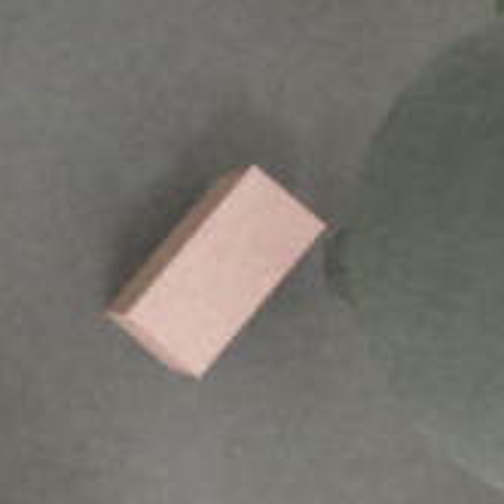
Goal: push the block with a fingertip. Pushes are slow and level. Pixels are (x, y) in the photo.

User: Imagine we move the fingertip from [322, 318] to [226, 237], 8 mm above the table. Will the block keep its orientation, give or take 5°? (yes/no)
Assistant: no
